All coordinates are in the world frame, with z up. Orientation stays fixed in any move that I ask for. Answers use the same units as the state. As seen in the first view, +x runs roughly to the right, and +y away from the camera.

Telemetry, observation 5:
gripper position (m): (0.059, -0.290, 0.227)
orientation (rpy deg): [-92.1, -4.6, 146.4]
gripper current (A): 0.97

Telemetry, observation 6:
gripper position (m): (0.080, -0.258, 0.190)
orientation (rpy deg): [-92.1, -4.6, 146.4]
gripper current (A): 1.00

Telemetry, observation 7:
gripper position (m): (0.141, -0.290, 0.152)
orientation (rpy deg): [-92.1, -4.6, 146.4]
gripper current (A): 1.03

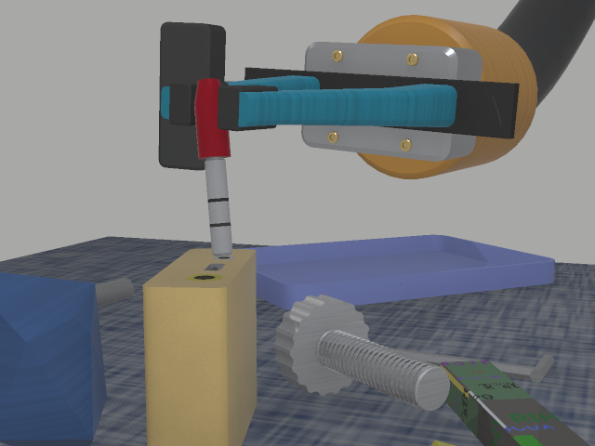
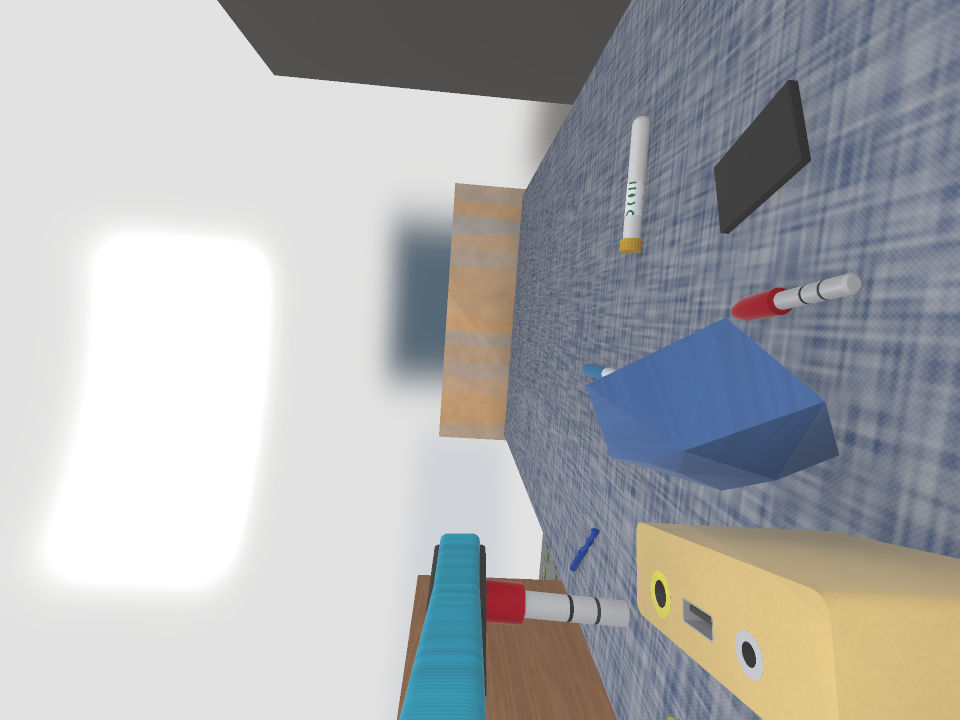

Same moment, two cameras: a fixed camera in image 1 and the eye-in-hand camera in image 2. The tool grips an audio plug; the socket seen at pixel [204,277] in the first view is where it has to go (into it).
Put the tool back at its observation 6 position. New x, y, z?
(0.080, -0.258, 0.190)

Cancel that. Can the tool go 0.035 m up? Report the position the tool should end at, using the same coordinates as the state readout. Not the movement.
(0.141, -0.290, 0.187)
